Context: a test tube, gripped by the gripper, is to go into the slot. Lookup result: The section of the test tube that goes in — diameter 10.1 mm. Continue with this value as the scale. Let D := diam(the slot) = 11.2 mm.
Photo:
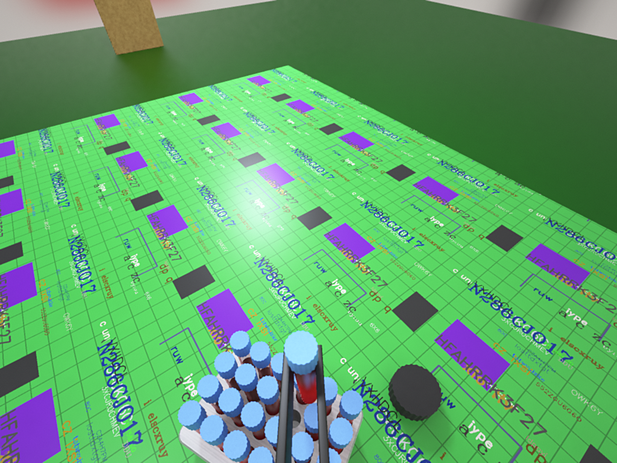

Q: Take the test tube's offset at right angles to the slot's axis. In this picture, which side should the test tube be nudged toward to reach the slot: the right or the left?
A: It should be nudged toward the left.

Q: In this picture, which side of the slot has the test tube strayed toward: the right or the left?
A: It has strayed toward the right.

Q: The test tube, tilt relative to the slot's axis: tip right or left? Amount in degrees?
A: Right, 2.8°

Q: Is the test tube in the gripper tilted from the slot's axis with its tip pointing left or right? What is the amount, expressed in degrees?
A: Right, 2.8°

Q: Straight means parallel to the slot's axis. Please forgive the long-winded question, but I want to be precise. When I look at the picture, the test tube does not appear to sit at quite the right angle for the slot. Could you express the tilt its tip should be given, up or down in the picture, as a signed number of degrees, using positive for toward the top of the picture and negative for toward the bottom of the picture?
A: -3.5°

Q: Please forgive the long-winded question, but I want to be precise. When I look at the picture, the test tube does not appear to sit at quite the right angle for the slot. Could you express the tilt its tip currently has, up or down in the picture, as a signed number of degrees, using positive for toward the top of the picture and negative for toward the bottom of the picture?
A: +3.5°

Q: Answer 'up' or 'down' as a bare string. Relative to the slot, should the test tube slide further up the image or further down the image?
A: down

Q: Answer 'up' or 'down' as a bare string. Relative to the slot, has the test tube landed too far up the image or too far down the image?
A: up

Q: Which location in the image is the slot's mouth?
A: x=292, y=418

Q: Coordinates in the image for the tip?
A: x=309, y=394

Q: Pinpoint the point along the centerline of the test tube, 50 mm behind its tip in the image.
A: x=304, y=370

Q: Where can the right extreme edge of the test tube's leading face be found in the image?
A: x=317, y=394

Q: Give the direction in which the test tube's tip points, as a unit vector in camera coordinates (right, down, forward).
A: [0.05, 0.63, 0.77]

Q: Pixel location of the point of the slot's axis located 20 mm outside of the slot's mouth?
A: x=291, y=411

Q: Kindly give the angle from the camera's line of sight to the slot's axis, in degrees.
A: 11.4°

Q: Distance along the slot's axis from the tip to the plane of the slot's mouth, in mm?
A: Hard to tell from nearly end-on: roughly 33 to 58 mm. A side view would settle it.

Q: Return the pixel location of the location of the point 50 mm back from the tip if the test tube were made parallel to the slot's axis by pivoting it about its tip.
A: x=310, y=363

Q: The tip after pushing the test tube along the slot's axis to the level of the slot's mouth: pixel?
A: x=308, y=413

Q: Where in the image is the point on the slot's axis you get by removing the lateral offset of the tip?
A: x=290, y=400
